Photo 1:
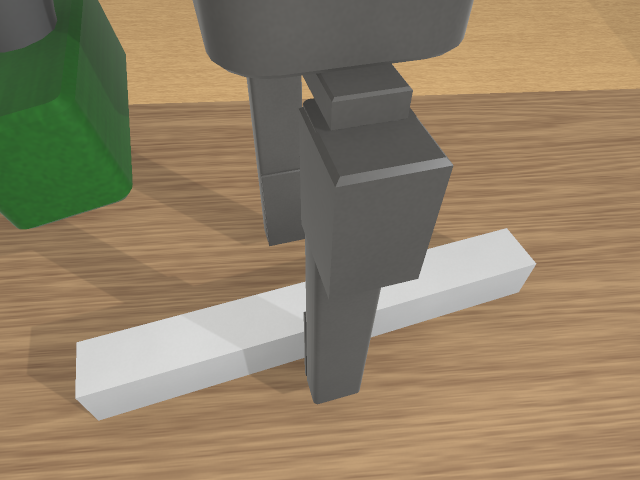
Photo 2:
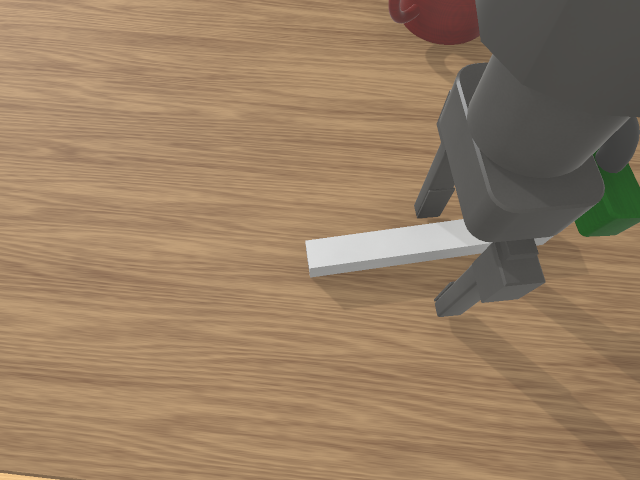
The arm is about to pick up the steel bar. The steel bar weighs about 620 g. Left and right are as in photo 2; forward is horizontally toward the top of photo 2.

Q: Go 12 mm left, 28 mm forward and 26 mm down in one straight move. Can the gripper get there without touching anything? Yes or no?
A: No
